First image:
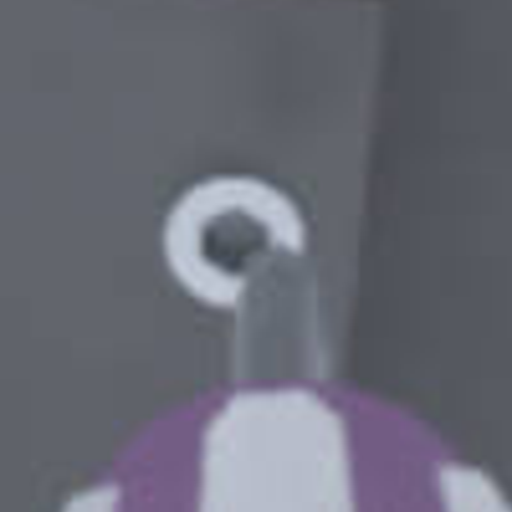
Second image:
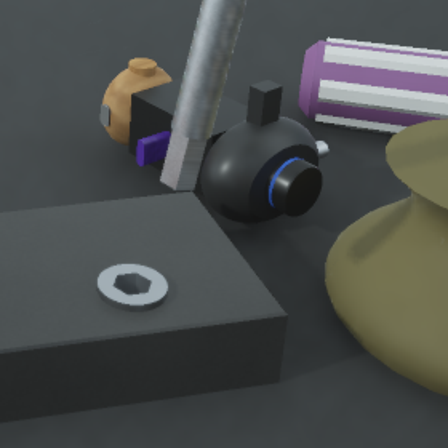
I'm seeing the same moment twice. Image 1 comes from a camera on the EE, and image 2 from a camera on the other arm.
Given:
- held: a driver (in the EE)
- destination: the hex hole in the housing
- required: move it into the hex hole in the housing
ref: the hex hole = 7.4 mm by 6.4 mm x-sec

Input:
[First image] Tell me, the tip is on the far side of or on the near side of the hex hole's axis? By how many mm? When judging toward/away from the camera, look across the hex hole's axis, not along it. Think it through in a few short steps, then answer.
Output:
The first image: tip at [277, 279], hex hole at [234, 242]
The second image: tip at [177, 183], hex hole at [132, 283]
Let g be the gap along the axis, d the offset away from the first image's camera, and s the offset to the right in the first image
s ≈ 4.0 mm
In the first image it looks 2.6 mm out along the axis: 0.35 g + 0.94 d - 0.03 s = 2.6
In the second image it looks 17.4 mm out along the axis: 0.82 g - 0.21 d - 0.53 s = 17.4
Solving: g = 22.4 mm, d = -5.5 mm
Answer: Near side, 5.5 mm
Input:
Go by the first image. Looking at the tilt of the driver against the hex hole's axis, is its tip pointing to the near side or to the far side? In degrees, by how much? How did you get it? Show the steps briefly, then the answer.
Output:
If it were straight, the driver would be seen about 21° from end-on
It's seen about 12° from end-on
Its rear end leans 21 - 12 = 9° to the near side, so its tip points to the far side
Answer: Far side, 9 deg
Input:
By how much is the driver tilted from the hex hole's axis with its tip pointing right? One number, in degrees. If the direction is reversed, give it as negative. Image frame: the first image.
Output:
-1
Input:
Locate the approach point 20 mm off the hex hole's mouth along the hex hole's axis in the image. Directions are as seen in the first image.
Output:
[225, 325]
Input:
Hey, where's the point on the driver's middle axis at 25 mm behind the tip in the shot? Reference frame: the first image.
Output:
[279, 352]
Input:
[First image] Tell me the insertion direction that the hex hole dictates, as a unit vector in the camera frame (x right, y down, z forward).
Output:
[-0.03, -0.11, 0.99]
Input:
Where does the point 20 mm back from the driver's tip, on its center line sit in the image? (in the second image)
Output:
[205, 75]
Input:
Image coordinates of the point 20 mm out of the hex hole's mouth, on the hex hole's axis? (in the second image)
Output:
[137, 187]
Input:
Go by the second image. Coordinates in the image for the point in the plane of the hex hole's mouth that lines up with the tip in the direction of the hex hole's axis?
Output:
[169, 292]
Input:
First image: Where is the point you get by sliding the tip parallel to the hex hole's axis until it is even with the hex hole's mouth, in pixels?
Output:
[282, 190]
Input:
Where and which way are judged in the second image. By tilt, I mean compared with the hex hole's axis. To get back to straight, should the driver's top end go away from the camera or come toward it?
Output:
Toward
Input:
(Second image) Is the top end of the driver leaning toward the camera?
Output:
No
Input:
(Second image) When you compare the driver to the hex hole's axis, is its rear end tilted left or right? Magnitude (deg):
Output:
Right, 9 deg
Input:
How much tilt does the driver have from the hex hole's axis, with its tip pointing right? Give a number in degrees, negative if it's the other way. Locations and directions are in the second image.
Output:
-9
